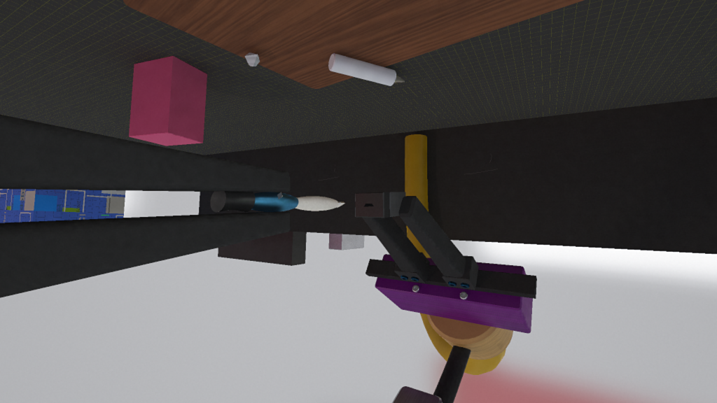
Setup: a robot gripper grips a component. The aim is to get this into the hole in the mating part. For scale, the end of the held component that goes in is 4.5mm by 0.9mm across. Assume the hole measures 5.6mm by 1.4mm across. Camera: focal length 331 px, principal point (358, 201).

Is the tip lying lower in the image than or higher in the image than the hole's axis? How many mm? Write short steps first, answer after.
Tip at (341, 204), hole at (368, 205)
Gap along the axis ≈ 13.1 mm
Pushed straight in, it lands at (358, 203)
Its miss has a component of 2.1 px toward the top of the picture
Scale that way ≈ 2.13 px/mm
Offset = 2.1 / 2.13 = 1.0 mm
Answer: higher, 1.0 mm
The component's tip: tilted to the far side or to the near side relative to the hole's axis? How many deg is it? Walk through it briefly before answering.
If it were straight, the component would be seen about 37° from end-on
It's seen about 38° from end-on
Its back end leans 38 - 37 = 1° to the far side, so its tip points to the near side
Answer: near side, 1°
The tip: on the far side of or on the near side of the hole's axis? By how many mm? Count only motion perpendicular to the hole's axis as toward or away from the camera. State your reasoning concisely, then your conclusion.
Tip at (341, 204), hole at (368, 205)
Gap along the axis ≈ 13.1 mm
Pushed straight in, it lands at (358, 203)
Its miss has a component of 10.7 px to the far side
Scale that way ≈ 1.79 px/mm
Offset = 10.7 / 1.79 = 6.0 mm
Answer: far side, 6.0 mm
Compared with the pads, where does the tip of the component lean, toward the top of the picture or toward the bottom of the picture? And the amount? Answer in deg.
down, 2°
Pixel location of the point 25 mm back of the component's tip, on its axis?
(300, 203)
